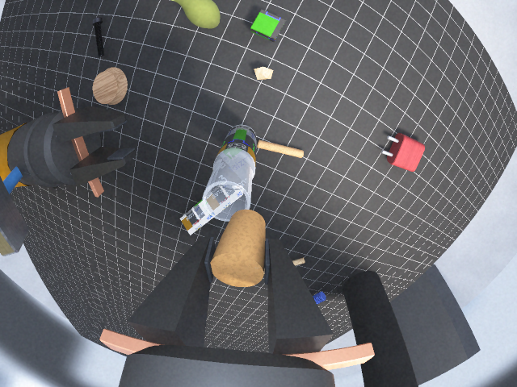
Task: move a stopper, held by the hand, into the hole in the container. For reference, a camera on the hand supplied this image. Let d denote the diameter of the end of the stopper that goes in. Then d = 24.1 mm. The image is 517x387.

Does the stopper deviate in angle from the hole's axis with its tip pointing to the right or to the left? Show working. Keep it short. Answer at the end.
Tip at (247, 223)
30 mm back along its center line: (238, 261)
If it were straight, that would be at (245, 262)
The difference has a component of 6.6 px to the left
At about 2.06 px/mm, that's 6.6 / 2.06 = 3.2 mm
Its tail end leans asin(3.2 / 30) = 6° that way, so its tip points to the right
So: right

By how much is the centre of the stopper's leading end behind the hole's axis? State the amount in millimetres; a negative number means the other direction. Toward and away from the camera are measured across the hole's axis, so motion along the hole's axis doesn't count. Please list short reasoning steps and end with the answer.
Tip at (247, 223), hole at (226, 202)
Gap along the axis ≈ 5.6 mm
Pushed straight in, it lands at (248, 218)
Its miss has a component of 12.0 px away from the viewer
Scale that way ≈ 1.34 px/mm
Offset = 12.0 / 1.34 = 9.0 mm
So: 9.0

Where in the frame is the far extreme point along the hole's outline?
(224, 219)

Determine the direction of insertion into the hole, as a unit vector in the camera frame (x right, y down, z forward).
[0.00, -0.52, 0.85]

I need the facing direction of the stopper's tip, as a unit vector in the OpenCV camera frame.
[0.11, -0.51, 0.85]
